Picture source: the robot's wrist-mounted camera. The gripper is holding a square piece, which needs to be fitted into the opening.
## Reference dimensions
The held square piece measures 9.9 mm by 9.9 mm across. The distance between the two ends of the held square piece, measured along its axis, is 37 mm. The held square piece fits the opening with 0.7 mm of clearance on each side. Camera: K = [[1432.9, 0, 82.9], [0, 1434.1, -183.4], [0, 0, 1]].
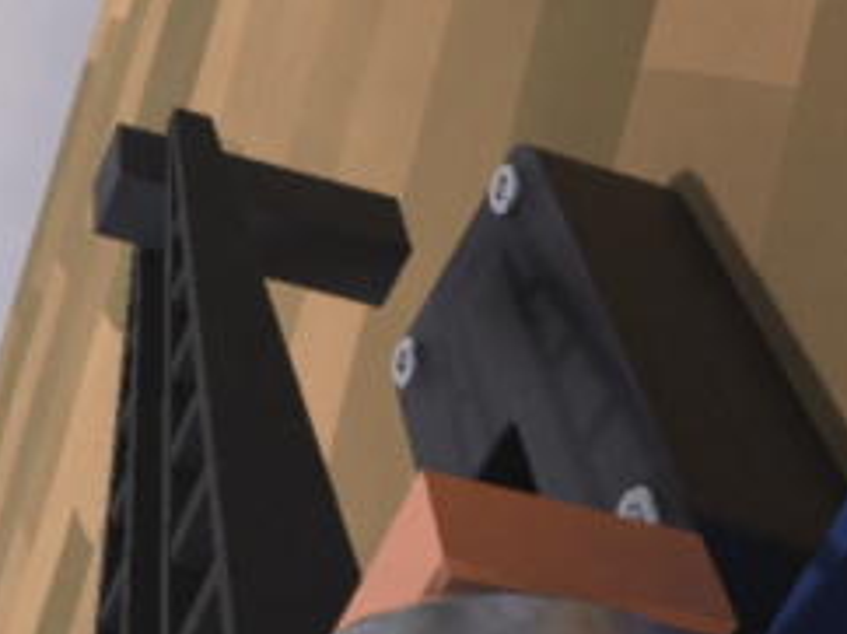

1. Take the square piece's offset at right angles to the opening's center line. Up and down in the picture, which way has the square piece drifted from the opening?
Up
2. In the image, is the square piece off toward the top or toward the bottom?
Top
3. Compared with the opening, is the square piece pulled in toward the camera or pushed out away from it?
Pushed out
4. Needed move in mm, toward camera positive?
23 mm
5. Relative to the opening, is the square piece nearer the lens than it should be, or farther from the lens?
Farther
